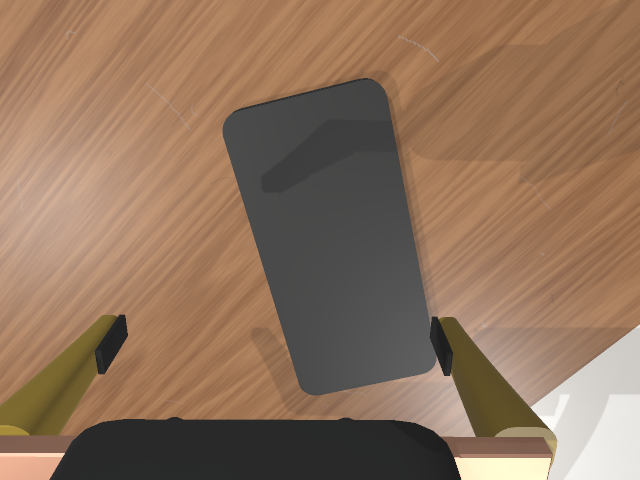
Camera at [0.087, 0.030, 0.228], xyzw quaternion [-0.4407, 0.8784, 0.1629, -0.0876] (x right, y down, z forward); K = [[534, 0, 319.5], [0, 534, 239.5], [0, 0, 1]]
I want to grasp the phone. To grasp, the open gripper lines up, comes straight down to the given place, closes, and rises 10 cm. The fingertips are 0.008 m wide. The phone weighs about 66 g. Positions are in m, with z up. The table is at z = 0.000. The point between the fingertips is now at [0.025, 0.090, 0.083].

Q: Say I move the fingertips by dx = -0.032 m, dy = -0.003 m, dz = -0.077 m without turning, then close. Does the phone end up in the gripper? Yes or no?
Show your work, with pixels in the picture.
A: Open fingertips: [234, 284] and [438, 285]
Their height above the table: 0.006 m
Way in: clear.
The fingers overlap it by 0.003 m from their tips.
Width at the pads: 0.070 m
Once gripped, the pads press on it about 10° from head-on.
Weight: about 66 g
Center of mass: [338, 252], 0.017 m horizontally from the middle of where it's gripped
The pads can hold that.
Answer: Yes
